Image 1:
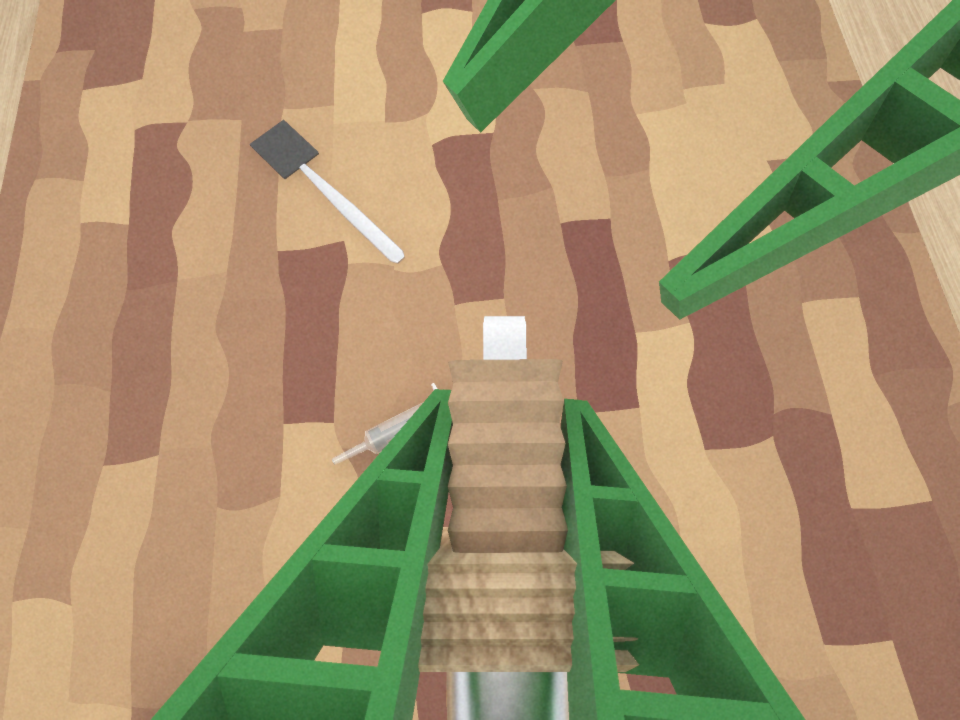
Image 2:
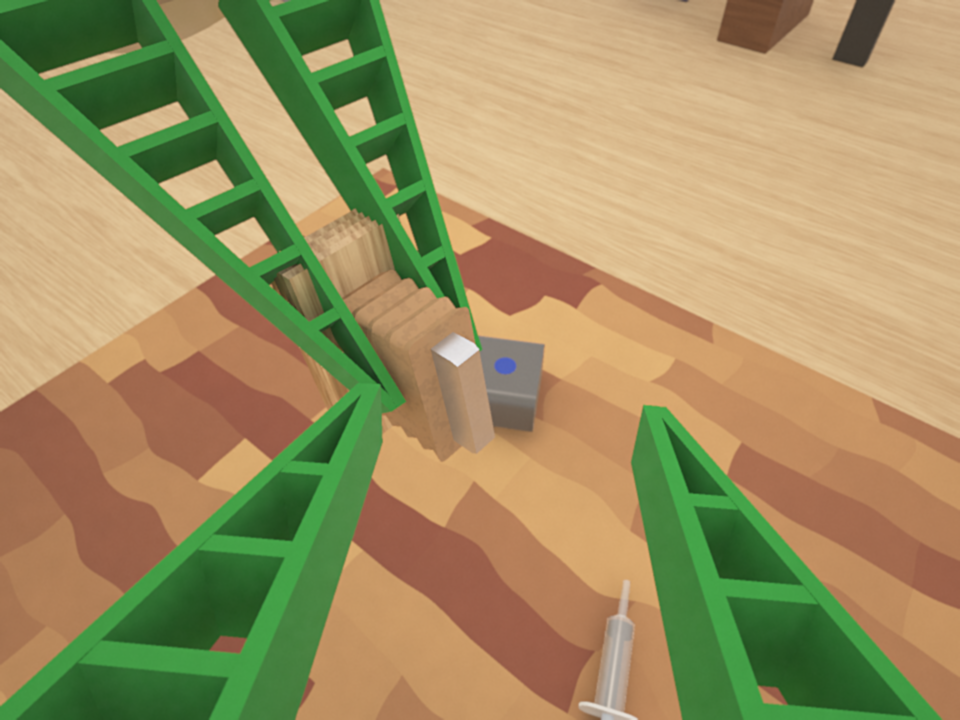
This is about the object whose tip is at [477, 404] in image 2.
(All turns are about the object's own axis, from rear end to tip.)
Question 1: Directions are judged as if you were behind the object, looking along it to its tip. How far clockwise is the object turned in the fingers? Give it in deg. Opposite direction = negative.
0
